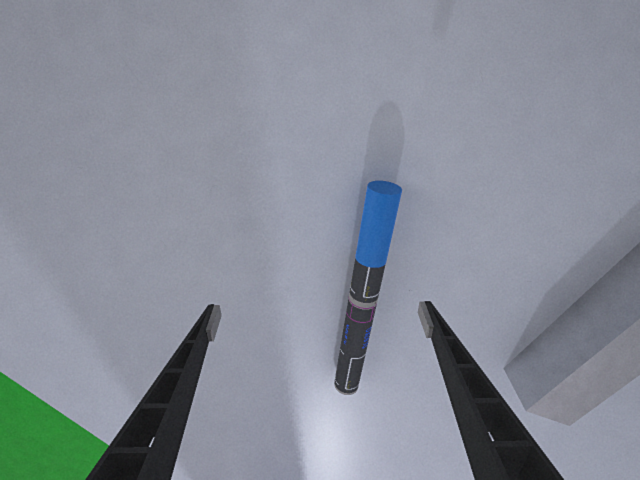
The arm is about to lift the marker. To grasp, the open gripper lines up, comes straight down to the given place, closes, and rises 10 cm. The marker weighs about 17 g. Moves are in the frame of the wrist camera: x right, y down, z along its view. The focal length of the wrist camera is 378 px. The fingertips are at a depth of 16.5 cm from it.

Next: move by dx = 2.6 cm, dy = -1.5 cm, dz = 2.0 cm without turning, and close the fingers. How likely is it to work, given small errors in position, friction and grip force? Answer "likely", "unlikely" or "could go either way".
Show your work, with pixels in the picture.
Open fingertips: (284, 272) and (460, 269)
Their height above the table: 2.0 cm
Way in: clear.
Between the pads: nothing. They close 0.4 cm short of it.
Answer: unlikely
